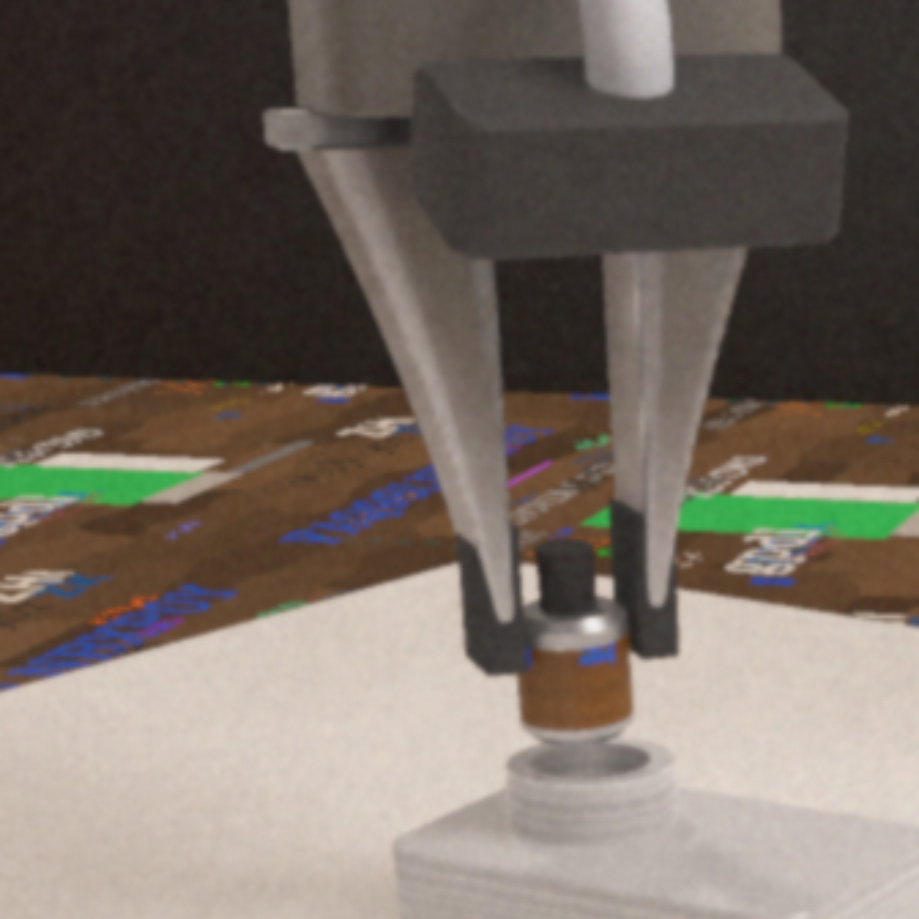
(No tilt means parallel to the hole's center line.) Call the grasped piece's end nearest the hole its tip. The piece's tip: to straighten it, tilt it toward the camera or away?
Toward, by 3°.
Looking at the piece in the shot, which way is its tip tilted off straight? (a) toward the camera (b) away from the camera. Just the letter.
b
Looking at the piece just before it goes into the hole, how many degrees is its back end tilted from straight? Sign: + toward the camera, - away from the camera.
+3°
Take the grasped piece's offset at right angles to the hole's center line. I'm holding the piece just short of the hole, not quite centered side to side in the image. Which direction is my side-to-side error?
Leftward.
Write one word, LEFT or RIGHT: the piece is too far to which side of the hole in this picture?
LEFT
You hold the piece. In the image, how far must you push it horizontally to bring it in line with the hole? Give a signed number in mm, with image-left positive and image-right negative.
-2.1 mm
